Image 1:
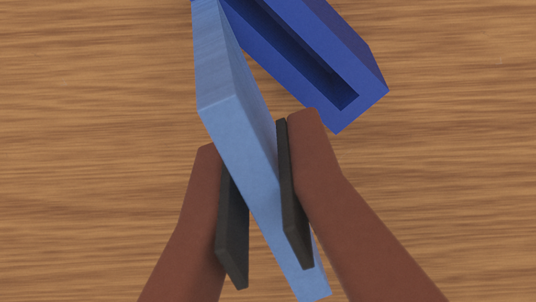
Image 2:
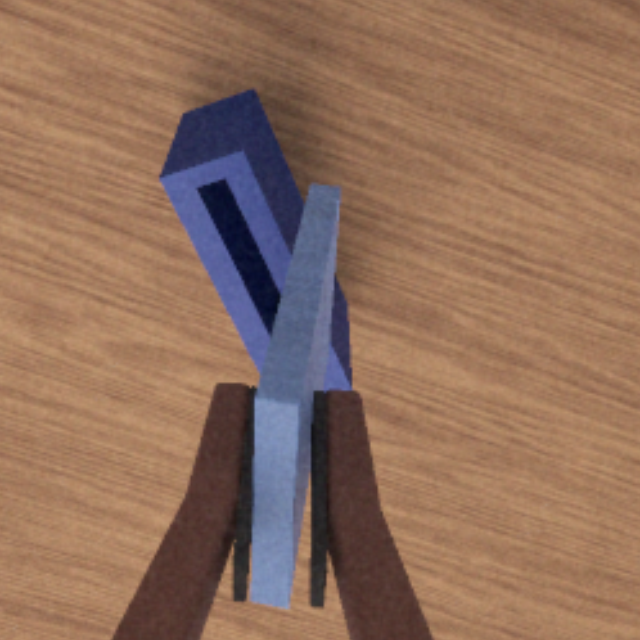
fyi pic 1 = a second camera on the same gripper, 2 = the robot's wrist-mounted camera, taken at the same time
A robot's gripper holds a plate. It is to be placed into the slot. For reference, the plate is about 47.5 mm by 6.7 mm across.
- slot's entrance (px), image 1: [293, 48]
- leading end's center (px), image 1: [239, 75]
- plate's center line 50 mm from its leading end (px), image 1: [261, 168]
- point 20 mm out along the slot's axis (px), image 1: [298, 79]
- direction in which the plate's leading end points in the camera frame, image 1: [-0.13, -0.49, 0.86]
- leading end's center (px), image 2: [320, 273]
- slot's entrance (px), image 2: [251, 265]
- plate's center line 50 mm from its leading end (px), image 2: [287, 438]
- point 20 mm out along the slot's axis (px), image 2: [244, 320]
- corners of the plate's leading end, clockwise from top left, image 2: [310, 183], [341, 186], [328, 354], [301, 350]
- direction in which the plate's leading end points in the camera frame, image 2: [0.19, -0.44, 0.88]
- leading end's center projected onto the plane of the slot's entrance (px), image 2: [320, 267]
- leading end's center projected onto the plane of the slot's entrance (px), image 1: [239, 71]

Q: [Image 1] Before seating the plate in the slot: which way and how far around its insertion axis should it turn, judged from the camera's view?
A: counterclockwise 22.9°

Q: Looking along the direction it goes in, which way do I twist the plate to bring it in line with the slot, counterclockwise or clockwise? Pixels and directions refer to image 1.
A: Twist it 22.9° counterclockwise.

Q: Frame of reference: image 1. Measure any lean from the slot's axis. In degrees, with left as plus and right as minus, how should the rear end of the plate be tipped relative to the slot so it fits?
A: +6.5°

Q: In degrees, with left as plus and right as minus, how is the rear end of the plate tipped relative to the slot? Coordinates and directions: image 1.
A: -6.5°

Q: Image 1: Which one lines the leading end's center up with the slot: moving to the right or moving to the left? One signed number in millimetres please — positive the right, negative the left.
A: 15.2

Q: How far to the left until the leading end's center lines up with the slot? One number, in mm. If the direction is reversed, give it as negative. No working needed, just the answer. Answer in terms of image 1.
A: -15.2

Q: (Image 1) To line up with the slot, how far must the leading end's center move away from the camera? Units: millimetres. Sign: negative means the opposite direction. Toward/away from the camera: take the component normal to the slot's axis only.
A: -6.1

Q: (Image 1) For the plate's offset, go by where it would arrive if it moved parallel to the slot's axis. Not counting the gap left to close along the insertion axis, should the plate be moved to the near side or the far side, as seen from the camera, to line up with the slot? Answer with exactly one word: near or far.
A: near

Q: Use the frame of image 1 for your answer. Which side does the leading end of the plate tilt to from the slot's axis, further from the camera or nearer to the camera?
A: further

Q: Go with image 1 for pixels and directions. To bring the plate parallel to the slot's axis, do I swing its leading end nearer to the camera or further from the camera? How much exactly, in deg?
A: nearer, 2.1°

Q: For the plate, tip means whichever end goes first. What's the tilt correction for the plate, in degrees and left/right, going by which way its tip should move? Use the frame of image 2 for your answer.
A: 6.8° left

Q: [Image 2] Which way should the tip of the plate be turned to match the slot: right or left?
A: Left
